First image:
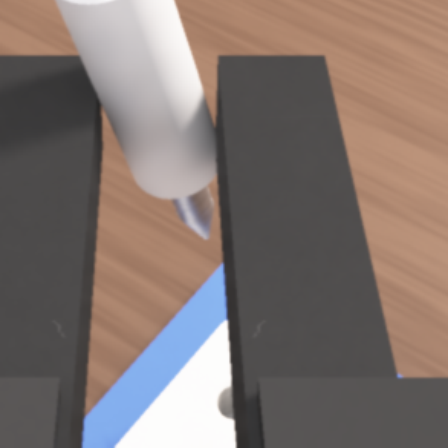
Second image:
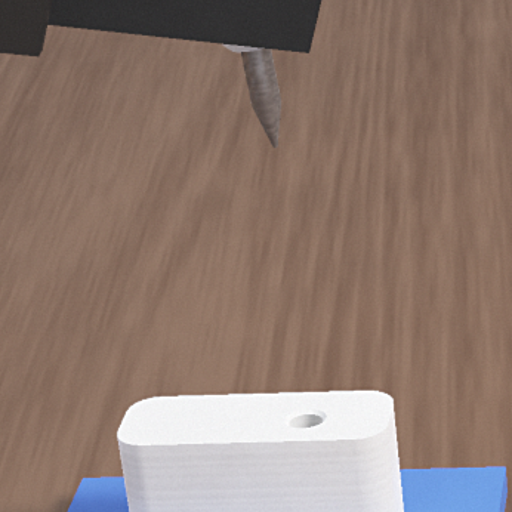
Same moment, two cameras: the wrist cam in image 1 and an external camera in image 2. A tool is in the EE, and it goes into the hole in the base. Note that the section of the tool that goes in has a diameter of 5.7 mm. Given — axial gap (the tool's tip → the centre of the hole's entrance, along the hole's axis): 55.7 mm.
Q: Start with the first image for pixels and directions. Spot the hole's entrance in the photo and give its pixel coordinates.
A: (234, 401)
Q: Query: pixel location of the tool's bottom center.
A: (206, 237)
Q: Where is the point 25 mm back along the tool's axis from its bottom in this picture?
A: (171, 144)
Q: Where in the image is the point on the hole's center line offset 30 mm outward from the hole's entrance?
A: (230, 326)
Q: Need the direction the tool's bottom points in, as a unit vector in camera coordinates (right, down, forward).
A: [0.22, 0.60, 0.77]
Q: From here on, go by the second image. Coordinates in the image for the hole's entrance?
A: (305, 418)
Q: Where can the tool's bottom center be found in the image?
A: (275, 147)
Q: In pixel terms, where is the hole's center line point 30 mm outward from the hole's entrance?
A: (289, 279)
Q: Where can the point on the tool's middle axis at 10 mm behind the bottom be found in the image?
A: (265, 95)
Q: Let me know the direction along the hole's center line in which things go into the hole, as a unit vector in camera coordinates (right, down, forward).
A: [0.06, 0.89, 0.45]
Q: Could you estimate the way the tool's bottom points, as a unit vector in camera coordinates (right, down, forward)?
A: [0.16, 0.93, 0.34]
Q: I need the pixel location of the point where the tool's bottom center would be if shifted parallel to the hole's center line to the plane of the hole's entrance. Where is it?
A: (306, 410)
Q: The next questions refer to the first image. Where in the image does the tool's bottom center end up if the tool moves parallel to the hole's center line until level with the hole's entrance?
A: (218, 391)
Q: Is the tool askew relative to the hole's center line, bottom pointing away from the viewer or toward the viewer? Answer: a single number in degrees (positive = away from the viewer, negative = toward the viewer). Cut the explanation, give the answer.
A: 0
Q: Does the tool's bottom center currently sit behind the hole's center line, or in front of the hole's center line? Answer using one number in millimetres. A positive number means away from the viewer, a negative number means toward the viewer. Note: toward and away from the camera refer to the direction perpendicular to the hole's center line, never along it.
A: 2.1
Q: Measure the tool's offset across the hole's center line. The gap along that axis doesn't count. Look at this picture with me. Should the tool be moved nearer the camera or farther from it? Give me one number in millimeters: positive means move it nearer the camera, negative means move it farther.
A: +2.1 mm
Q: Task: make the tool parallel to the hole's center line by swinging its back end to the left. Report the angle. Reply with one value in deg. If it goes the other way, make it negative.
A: -9
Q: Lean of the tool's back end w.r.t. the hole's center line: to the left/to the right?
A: Left
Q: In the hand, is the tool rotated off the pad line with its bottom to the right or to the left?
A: Right
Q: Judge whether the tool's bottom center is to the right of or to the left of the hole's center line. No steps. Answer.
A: Left
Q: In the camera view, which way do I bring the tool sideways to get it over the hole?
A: To the right
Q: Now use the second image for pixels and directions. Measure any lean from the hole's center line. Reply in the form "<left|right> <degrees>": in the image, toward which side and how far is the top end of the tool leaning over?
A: left 5
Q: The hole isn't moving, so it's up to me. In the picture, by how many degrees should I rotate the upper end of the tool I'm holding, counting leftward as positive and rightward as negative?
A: -5°
